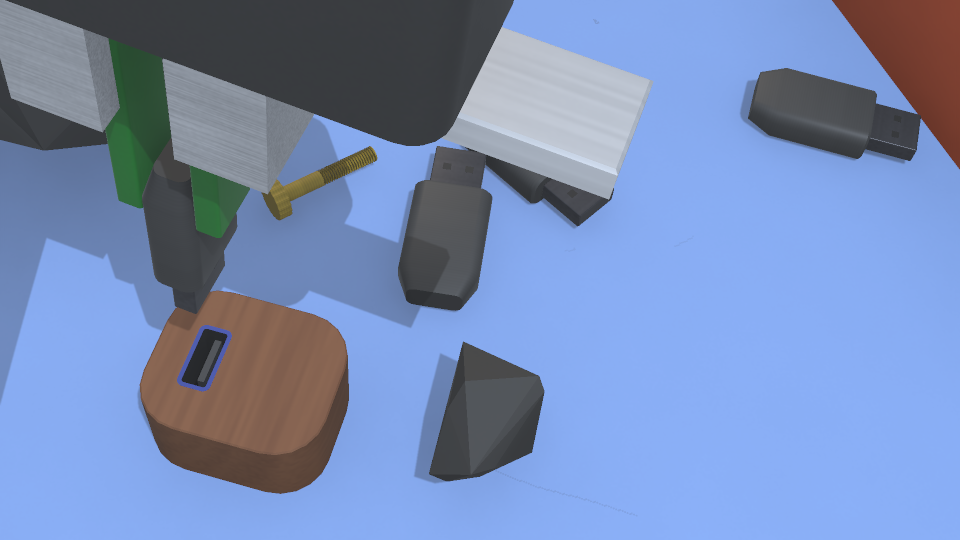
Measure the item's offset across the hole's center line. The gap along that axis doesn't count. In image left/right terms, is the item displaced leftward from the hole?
No
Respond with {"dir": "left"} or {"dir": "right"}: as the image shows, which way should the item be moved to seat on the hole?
{"dir": "left"}
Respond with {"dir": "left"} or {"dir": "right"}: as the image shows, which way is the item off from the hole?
{"dir": "right"}
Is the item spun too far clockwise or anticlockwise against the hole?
clockwise
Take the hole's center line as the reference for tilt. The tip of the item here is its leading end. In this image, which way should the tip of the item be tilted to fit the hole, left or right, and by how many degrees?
Right, 3 degrees
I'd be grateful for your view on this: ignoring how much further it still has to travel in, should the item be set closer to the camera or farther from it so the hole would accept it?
closer
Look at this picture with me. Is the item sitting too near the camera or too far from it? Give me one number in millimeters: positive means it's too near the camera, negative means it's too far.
-3.0 mm
